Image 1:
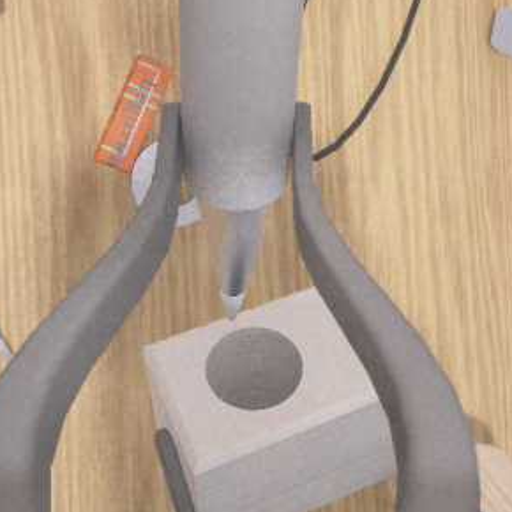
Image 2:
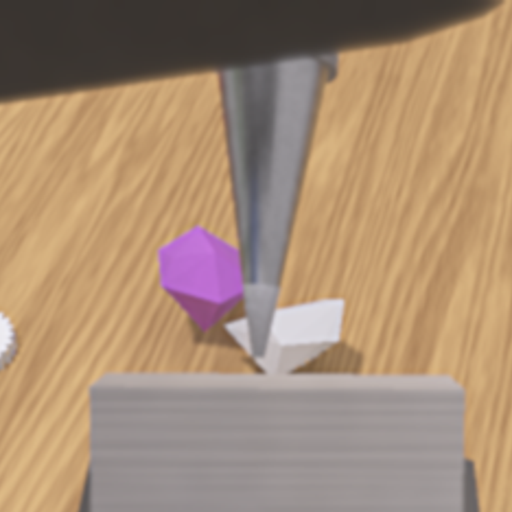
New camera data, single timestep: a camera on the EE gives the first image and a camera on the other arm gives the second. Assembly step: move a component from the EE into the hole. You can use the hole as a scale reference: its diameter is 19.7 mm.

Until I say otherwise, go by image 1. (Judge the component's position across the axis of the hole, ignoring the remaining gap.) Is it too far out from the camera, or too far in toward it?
Too far out from the camera, 9.8 mm.
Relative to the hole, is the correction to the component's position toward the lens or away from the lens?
Toward the lens
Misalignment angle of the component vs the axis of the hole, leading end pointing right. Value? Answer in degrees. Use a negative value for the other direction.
-3
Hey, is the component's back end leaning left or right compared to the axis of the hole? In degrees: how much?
right, 3°
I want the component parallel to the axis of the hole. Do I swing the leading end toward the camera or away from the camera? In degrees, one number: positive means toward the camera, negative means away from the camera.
0
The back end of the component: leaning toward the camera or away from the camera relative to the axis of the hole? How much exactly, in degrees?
0°
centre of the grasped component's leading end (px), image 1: (231, 317)
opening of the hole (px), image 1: (254, 366)
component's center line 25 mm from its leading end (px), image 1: (234, 234)
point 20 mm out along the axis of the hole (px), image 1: (252, 304)
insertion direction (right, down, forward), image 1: [0.01, 0.75, 0.67]
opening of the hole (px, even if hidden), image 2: (255, 379)
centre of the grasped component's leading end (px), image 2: (258, 357)
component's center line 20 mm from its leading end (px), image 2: (265, 217)
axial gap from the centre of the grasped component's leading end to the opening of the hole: 3.7 mm
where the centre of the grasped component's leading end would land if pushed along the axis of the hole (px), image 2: (258, 382)
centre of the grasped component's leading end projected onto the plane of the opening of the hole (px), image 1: (232, 328)
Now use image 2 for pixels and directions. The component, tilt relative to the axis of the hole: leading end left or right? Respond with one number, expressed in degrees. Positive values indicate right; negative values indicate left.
-3
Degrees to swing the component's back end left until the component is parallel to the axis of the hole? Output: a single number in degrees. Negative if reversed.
3
